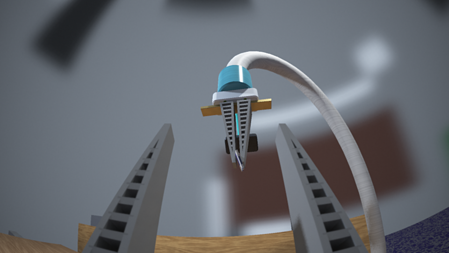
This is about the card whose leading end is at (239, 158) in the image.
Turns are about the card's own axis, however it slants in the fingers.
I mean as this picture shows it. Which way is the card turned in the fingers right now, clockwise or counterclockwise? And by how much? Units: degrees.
17.2 deg counterclockwise

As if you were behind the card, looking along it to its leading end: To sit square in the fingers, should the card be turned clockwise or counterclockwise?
Counterclockwise

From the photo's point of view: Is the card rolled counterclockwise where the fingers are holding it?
Yes

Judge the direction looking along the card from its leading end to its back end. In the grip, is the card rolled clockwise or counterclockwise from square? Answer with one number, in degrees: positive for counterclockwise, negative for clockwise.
17.2

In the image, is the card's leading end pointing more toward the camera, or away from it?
Toward
